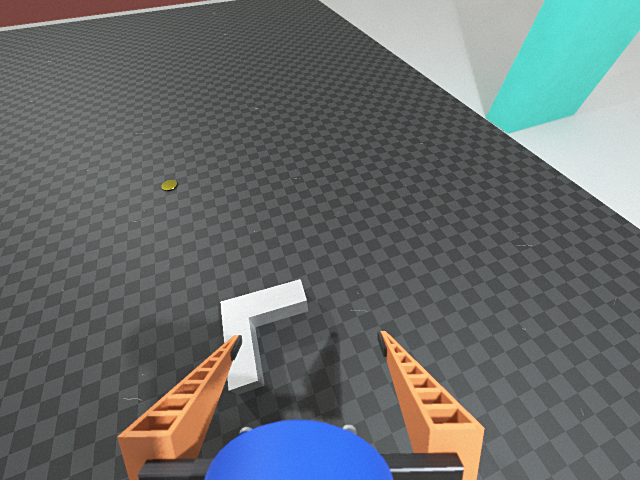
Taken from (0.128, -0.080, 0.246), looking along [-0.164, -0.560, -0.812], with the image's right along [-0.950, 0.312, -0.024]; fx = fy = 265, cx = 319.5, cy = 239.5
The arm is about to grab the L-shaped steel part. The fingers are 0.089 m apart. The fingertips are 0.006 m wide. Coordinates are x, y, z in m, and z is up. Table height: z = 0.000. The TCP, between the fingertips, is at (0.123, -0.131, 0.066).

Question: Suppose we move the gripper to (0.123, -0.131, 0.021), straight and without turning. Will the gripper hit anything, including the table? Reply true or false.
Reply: true
